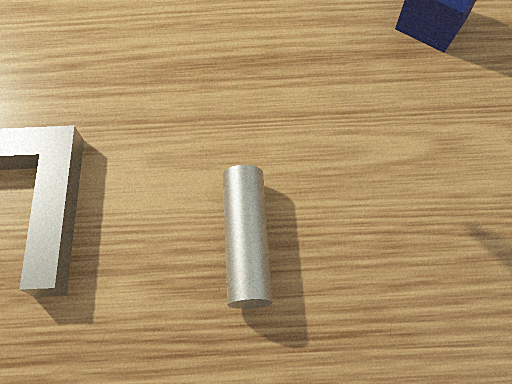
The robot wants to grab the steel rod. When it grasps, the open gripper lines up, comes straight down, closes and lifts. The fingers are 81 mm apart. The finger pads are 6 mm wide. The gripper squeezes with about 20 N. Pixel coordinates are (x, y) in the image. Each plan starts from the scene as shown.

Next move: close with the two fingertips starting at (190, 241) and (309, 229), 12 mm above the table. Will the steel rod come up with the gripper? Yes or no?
Yes

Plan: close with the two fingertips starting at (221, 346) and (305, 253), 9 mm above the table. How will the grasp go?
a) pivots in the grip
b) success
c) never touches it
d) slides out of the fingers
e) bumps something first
d

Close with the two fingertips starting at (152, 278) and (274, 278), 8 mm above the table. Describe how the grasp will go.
It's held firmly, and lifts cleanly.

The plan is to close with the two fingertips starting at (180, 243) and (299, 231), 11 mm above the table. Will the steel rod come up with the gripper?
Yes

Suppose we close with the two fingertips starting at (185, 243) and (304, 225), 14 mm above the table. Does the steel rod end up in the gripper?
Yes.
